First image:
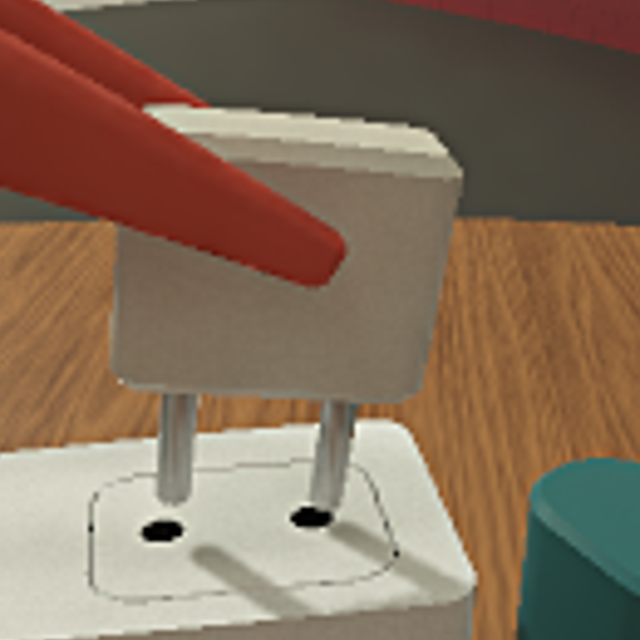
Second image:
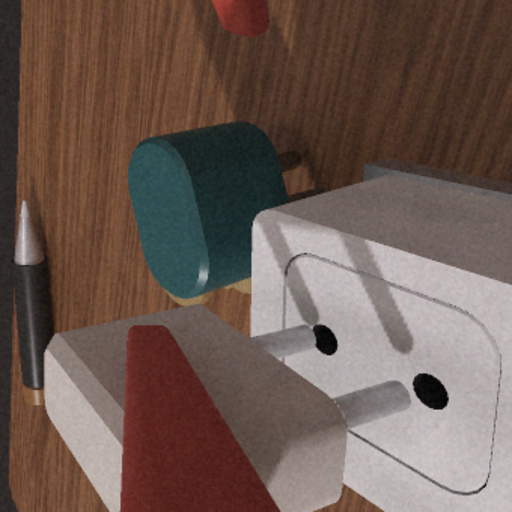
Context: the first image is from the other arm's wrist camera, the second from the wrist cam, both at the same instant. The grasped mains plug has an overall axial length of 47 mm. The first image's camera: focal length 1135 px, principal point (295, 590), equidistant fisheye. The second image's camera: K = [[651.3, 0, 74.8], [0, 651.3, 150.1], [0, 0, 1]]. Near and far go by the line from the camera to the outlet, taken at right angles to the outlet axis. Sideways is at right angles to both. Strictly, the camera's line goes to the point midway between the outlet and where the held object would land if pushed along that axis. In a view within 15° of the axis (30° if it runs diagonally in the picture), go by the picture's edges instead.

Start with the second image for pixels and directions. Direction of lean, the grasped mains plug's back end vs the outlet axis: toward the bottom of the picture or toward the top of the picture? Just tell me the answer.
Up
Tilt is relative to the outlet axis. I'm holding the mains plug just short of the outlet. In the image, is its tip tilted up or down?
Down
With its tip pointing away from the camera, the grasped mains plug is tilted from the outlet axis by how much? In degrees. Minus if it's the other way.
-4
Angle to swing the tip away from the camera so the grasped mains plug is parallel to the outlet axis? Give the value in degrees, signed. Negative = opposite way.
4
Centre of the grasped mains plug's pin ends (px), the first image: (249, 501)
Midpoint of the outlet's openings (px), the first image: (237, 524)
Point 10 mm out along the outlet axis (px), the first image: (233, 454)
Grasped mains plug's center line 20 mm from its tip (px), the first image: (266, 356)
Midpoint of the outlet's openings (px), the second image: (373, 363)
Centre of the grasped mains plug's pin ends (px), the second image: (351, 363)
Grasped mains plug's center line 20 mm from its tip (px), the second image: (251, 391)
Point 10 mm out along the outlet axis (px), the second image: (333, 384)
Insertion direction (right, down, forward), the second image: [0.85, -0.16, 0.50]
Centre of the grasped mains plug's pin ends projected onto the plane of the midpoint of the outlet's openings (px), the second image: (364, 356)
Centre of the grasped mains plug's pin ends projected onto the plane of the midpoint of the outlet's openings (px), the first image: (250, 525)
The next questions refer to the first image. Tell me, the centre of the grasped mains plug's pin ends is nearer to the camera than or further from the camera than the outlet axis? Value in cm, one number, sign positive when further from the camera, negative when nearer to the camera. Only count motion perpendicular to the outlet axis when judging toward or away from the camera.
-0.05
